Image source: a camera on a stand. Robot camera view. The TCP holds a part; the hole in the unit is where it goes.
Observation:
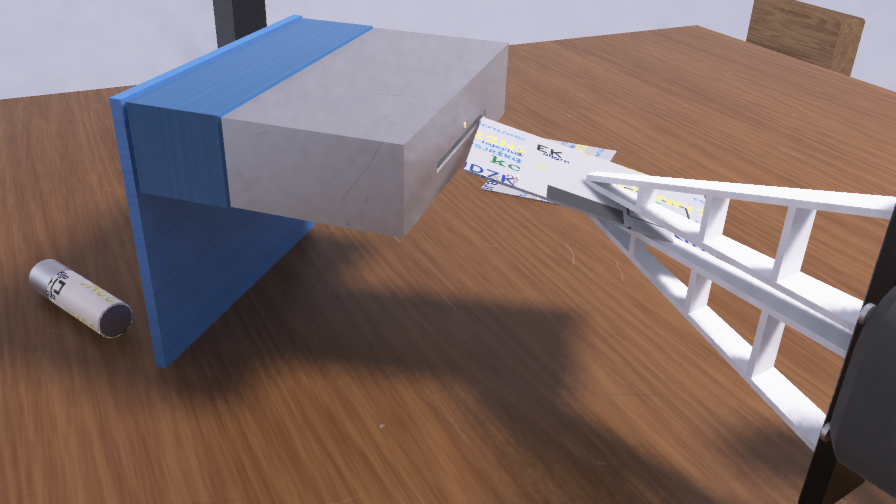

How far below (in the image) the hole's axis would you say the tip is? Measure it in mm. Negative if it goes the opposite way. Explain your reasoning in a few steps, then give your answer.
Tip at (473, 141), hole at (463, 137)
Gap along the axis ≈ 4.7 mm
Pushed straight in, it lands at (459, 139)
Its miss has a component of 2.4 px down in the image
Scale that way ≈ 2.97 px/mm
Offset = 2.4 / 2.97 = 0.8 mm
Final answer: 0.8
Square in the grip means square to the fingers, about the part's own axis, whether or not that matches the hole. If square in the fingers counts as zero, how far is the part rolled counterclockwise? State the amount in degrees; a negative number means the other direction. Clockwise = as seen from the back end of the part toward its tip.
-2
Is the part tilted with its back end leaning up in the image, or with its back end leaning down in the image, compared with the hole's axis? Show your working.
Tip at (473, 141)
50 mm back along its center line: (613, 190)
If it were straight, that would be at (622, 163)
The difference has a component of 28.9 px down in the image
At about 3.07 px/mm, that's 28.9 / 3.07 = 9.4 mm
Its back end leans asin(9.4 / 50) = 11° that way, so its tip points up in the image
Final answer: Down
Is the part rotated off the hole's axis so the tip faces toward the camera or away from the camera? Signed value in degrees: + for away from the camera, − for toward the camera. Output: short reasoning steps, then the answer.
If it were straight, the part would be seen about 76° from end-on
It's seen about 90° from end-on
Its back end leans 90 - 76 = 14° away from the camera, so its tip points toward the camera
Final answer: -14
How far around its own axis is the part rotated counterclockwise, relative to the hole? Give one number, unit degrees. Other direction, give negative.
-4
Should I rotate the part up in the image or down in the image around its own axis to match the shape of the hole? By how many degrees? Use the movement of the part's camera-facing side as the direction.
4 deg down
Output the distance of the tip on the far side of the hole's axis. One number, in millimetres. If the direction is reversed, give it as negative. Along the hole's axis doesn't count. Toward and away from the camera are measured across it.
-4.6
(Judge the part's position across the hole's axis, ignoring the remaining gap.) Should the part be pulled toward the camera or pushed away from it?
pushed
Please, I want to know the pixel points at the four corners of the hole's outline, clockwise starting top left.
(485, 109), (485, 115), (437, 170), (437, 163)
